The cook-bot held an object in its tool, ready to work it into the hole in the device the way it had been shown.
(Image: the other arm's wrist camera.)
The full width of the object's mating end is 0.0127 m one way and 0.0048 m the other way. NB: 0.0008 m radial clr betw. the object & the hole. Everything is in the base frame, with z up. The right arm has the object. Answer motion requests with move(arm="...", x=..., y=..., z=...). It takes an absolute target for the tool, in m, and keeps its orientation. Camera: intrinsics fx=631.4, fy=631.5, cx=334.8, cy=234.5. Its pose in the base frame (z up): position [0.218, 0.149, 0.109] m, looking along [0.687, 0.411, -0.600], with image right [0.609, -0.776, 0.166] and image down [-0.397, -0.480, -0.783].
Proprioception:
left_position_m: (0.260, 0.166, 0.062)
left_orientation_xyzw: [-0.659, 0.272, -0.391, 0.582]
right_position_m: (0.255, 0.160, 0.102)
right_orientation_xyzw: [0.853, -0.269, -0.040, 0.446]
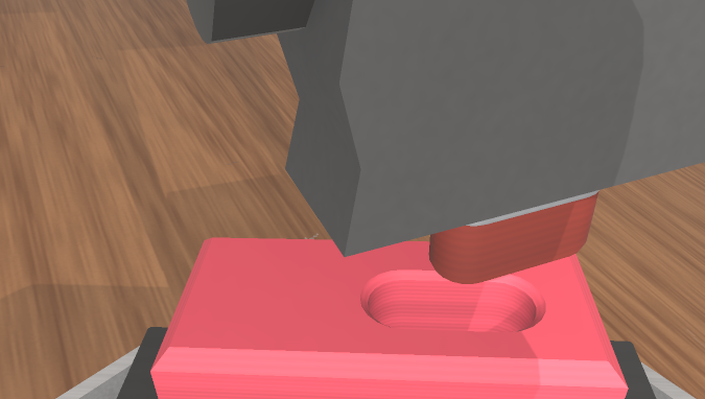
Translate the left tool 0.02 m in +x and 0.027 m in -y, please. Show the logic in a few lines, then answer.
Now at (0.260, 0.166, 0.062)
Move by (0.020, -0.027, 0.000)
x: 0.260 + 0.020 = 0.280
y: 0.166 - 0.027 = 0.139
z: 0.062 + 0.000 = 0.062
Final answer: move(arm="left", x=0.280, y=0.139, z=0.062)
